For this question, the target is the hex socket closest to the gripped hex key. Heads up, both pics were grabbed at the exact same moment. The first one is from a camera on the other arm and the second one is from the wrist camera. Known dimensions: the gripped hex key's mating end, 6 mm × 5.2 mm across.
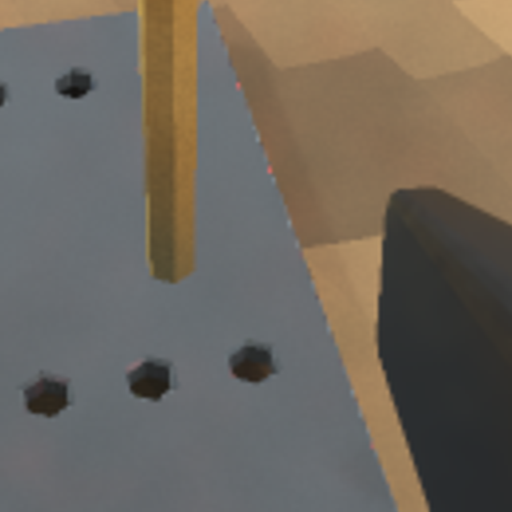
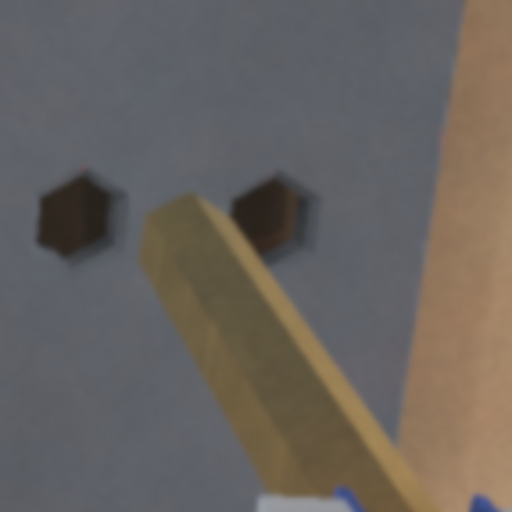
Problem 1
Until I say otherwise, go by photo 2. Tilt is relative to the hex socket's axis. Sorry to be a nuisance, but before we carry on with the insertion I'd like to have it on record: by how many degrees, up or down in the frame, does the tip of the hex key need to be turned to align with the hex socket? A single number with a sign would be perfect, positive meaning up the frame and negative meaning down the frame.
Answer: -4°

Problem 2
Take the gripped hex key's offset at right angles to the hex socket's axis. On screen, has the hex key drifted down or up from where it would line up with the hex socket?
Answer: Up

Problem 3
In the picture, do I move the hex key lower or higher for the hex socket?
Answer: Move it lower in the picture.

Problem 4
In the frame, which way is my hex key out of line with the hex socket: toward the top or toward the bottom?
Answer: top

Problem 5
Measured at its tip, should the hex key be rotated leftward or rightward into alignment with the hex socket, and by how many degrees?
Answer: Leftward, 2°

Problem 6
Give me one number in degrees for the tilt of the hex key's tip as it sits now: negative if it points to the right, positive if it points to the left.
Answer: -2°

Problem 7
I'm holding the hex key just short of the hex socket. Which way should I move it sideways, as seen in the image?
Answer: Left.

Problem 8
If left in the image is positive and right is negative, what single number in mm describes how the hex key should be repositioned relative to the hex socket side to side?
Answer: +3.0 mm
